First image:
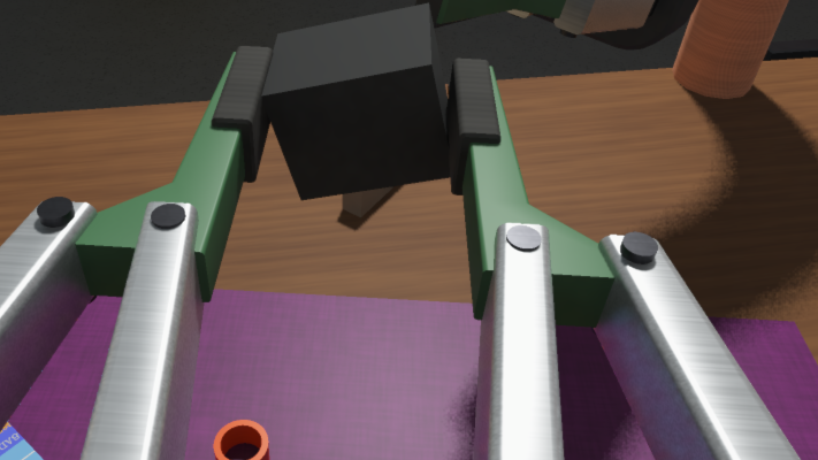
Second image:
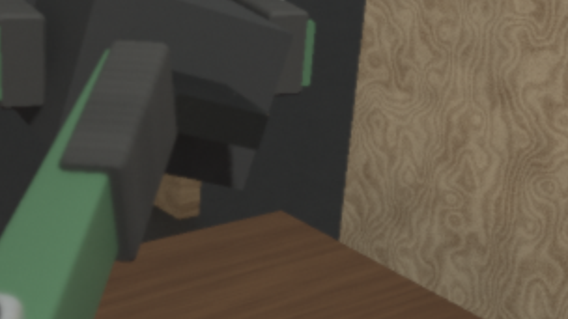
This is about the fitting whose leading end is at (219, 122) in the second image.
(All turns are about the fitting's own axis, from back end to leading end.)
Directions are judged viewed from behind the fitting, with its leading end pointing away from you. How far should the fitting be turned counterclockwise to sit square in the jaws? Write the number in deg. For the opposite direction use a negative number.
-15.9

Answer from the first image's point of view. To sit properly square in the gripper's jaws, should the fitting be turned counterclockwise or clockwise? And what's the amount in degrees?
clockwise, 15.9 degrees

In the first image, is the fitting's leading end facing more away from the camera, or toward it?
away

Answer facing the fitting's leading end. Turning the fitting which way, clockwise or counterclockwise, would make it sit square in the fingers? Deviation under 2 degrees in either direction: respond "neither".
counterclockwise

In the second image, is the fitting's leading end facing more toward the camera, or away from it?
toward
